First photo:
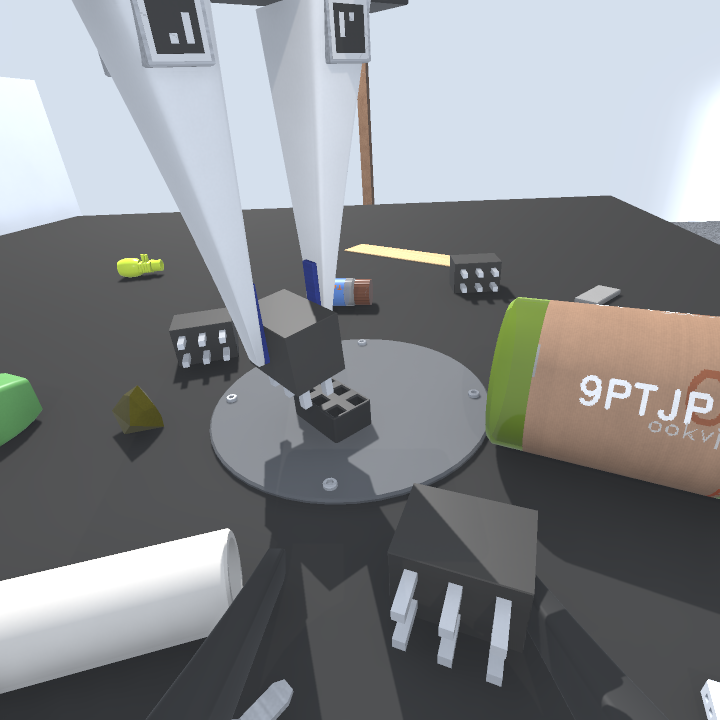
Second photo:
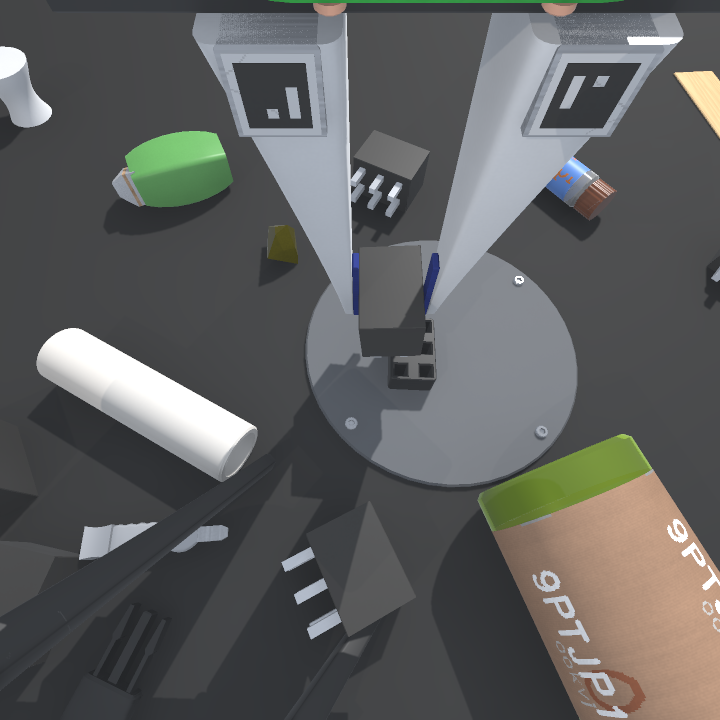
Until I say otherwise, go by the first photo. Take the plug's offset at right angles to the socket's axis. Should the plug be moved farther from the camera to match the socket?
Yes
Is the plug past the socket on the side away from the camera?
No
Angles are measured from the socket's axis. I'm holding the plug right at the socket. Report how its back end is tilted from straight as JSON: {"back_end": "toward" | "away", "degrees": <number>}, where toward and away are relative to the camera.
{"back_end": "toward", "degrees": 5.8}
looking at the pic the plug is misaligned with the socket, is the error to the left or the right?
to the left
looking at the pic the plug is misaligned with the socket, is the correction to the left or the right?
to the right
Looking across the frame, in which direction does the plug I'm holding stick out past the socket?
To the left.
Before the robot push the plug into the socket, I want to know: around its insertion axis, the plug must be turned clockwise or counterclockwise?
Clockwise
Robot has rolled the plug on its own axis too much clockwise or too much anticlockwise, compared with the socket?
anticlockwise
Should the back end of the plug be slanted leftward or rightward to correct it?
It should be slanted rightward.
